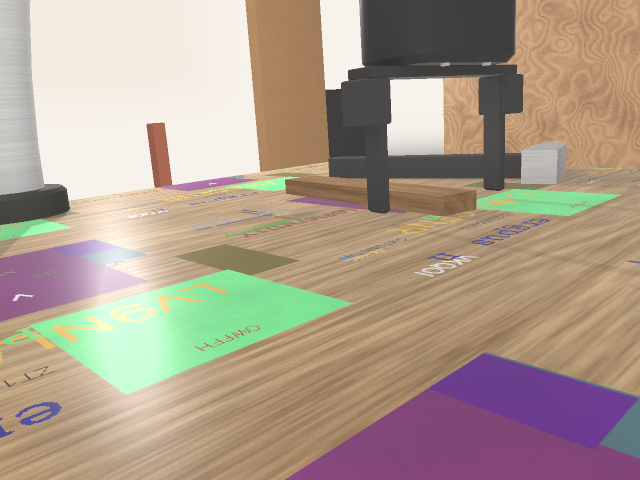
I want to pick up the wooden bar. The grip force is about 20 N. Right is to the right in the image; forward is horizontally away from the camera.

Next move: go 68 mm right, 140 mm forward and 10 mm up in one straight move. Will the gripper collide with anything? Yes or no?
Yes
